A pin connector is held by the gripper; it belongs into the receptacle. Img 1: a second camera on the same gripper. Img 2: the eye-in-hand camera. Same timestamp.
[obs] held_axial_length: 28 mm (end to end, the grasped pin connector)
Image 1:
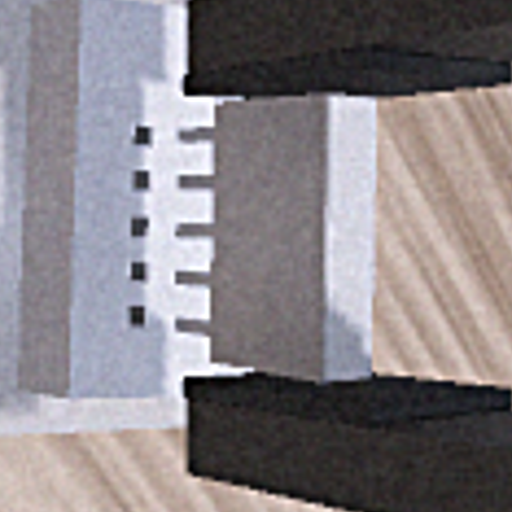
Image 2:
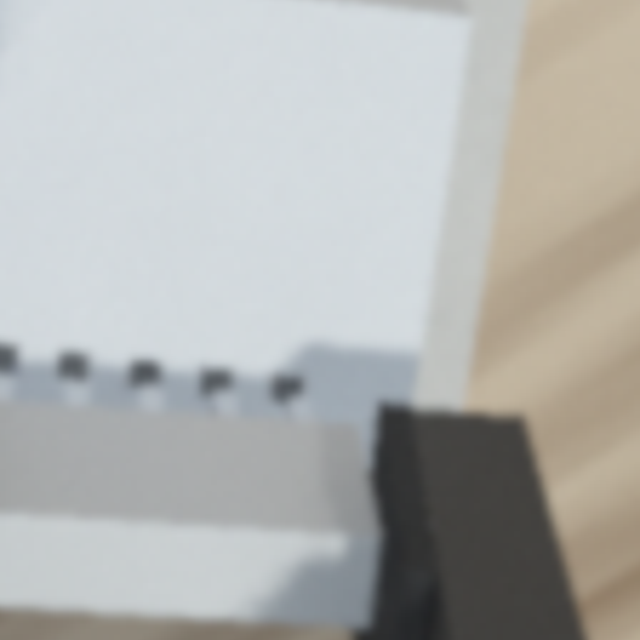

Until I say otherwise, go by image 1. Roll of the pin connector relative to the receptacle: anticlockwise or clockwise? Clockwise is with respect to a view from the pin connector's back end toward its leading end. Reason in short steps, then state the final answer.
Across its leading end, its midline runs from (180, 330) to (183, 129)
Matched to the receptacle, that would run from (177, 330) to (186, 129)
So it's rolled about 2° anticlockwise
=> anticlockwise
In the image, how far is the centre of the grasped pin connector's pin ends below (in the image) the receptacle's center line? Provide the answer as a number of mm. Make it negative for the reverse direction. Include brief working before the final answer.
Leading end at (181, 230), receptacle at (141, 225)
Gap along the axis ≈ 6.6 mm
Pushed straight in, it lands at (147, 230)
Its miss has a component of 4.6 px toward the bottom of the picture
Scale that way ≈ 8.95 px/mm
Offset = 4.6 / 8.95 = 0.5 mm
=> 0.5
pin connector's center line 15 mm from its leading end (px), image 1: (265, 234)
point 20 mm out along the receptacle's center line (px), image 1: (252, 224)
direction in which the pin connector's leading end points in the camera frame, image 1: [-0.55, -0.03, 0.83]
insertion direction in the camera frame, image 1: [-0.58, 0.00, 0.82]
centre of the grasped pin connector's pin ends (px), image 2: (150, 396)
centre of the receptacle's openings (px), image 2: (144, 375)
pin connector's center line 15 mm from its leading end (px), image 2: (153, 484)
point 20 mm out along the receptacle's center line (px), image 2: (138, 478)
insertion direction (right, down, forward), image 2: [-0.03, -0.35, 0.94]
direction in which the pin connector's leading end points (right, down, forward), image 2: [-0.06, -0.38, 0.92]
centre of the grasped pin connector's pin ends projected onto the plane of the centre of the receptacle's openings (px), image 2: (152, 365)
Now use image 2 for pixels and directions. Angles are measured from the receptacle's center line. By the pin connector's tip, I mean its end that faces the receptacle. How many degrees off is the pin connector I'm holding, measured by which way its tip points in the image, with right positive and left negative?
-2°
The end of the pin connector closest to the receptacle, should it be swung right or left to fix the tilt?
It should be swung right.
